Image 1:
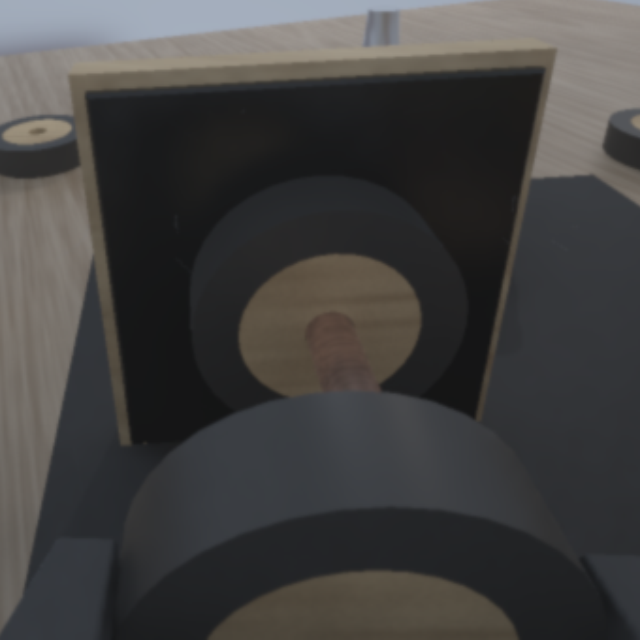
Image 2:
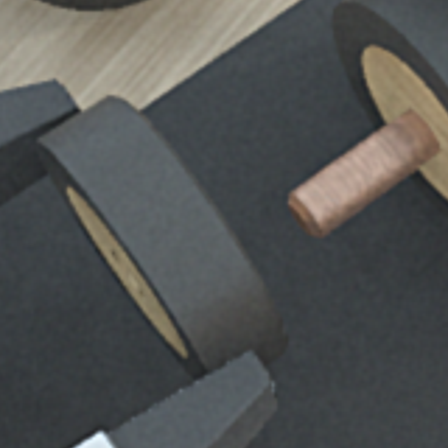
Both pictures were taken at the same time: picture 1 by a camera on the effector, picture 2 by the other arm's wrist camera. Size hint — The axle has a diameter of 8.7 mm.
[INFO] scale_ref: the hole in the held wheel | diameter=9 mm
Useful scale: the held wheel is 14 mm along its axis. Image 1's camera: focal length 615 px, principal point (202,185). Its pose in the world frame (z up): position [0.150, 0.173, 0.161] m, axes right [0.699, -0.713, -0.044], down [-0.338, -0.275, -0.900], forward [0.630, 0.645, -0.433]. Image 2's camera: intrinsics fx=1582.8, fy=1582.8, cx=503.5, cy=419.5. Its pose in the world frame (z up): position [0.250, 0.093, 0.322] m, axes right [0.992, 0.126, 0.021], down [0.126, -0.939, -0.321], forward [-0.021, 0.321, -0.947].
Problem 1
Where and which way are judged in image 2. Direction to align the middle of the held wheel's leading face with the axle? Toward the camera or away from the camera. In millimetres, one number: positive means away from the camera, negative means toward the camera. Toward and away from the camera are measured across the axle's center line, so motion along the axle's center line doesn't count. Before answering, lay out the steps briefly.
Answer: Image 2: leading end at (200,224), axle at (299,220)
Image 1: leading end at (327,541), axle at (371,450)
Let g be the gap along the axis, d the offset away from image 2's camera, and s the offset downward in image 2
s ≈ -8.5 mm
In image 2 it looks 13.3 mm out along the axis: 0.98 g + 0.19 d = 13.3
In image 1 it looks -8.7 mm across the axis (right is positive): -0.68 d + 0.73 s = -8.7
Solving: g = 12.9 mm, d = 3.7 mm
Final answer: -3.7

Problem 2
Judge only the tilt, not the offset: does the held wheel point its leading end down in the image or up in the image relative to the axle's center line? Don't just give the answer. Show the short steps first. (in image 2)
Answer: Leading end at (200,224)
10 mm back along its center line: (149,259)
If it were straight, that would be at (150,260)
The difference has a component of 2.0 px up in the image
At about 6.4 px/mm, that's 2.0 / 6.4 = 0.3 mm
Its back end leans asin(0.3 / 10) = 2° that way, so its leading end points down in the image
Final answer: down

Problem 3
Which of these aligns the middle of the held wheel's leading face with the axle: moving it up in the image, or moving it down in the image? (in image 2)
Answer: down

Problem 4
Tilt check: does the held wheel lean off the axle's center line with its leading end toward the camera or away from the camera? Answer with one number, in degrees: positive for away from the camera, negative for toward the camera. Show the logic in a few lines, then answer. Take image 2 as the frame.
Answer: If it were straight, the held wheel would be seen about 82° from end-on
It's seen about 82° from end-on
Its back end leans 82 - 82 = 0°
Final answer: 0
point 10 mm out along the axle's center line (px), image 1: (394,515)
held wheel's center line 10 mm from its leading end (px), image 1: (345,630)
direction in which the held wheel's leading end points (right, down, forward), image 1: [-0.01, -0.42, 0.91]
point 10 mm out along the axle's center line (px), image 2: (250,255)
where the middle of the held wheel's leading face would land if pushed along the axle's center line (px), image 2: (265,179)
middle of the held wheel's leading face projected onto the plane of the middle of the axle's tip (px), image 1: (306,453)

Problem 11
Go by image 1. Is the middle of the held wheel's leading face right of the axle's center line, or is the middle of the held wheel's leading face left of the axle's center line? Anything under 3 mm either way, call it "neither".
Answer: left
